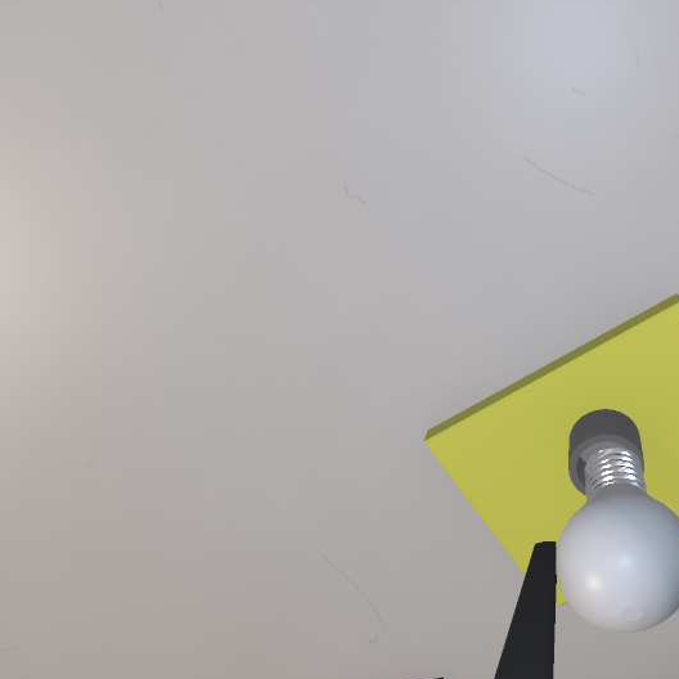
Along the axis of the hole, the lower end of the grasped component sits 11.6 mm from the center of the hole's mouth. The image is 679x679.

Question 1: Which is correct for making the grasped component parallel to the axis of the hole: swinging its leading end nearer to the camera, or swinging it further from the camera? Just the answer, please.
further

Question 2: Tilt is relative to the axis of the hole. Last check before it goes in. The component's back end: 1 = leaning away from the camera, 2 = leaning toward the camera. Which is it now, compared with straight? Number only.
1

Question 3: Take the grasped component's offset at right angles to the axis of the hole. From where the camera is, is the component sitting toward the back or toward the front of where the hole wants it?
front

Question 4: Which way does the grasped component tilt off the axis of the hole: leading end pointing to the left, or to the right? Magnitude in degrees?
left, 1 deg

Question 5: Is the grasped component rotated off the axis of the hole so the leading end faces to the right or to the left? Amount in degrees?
left, 1 deg

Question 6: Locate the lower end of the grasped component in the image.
(613, 468)

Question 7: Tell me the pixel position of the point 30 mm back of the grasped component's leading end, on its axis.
(626, 575)

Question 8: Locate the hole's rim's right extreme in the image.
(636, 466)

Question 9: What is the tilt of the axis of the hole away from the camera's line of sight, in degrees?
29 deg

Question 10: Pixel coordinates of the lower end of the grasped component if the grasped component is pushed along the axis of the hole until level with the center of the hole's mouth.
(610, 442)

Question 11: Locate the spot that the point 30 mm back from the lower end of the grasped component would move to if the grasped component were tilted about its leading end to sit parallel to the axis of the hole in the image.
(620, 554)

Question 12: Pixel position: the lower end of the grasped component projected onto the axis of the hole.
(608, 495)
